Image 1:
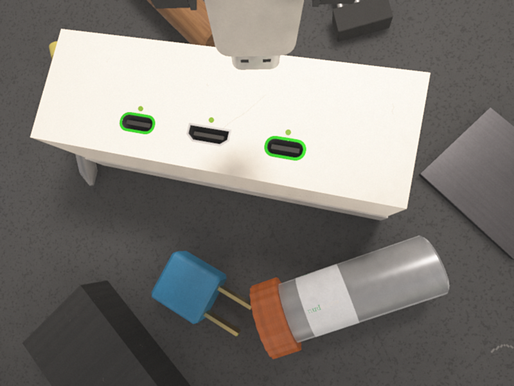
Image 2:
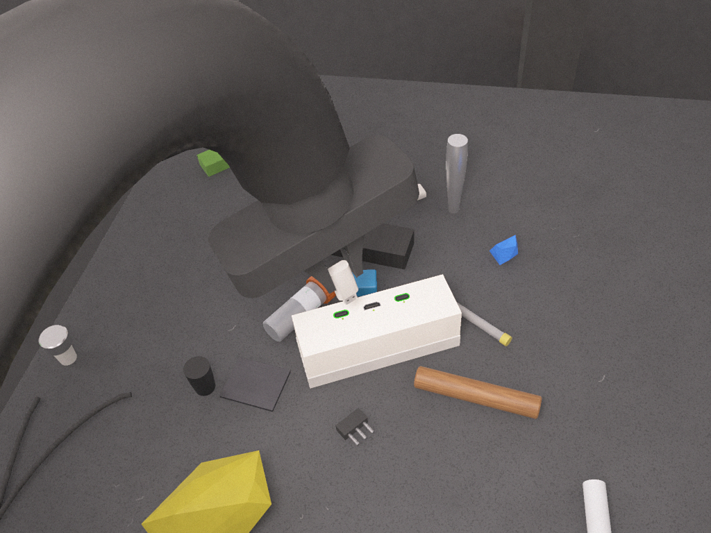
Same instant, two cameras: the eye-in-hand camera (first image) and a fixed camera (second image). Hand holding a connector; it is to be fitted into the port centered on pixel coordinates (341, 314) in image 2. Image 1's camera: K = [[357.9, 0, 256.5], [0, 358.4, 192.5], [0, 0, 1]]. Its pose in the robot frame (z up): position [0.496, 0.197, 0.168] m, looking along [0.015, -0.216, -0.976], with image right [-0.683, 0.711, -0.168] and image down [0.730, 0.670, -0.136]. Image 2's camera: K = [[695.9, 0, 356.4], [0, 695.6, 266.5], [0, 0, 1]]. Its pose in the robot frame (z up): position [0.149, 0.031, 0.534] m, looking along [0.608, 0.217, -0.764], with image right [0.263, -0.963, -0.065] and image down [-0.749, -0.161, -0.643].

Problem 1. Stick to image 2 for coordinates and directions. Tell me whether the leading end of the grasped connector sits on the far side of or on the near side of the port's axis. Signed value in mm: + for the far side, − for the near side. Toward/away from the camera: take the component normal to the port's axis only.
-11.6
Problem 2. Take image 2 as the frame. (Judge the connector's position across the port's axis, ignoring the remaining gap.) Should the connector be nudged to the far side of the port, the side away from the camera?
Yes
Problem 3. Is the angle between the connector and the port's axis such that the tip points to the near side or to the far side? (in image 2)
Far side
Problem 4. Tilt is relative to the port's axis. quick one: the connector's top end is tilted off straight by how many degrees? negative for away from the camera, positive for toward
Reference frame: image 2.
+2°
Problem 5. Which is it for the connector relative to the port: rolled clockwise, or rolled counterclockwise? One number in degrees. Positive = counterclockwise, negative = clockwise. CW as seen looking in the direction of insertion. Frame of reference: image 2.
14
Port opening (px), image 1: (285, 148)
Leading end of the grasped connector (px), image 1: (255, 60)
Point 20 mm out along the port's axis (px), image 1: (278, 129)
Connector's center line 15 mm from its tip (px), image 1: (255, 26)
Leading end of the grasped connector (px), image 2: (350, 299)
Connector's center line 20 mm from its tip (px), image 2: (344, 286)
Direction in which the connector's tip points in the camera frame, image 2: [0.22, 0.59, 0.78]
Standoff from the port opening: 33.1 mm
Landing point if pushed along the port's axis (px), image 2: (353, 323)
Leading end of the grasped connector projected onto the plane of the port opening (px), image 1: (272, 108)
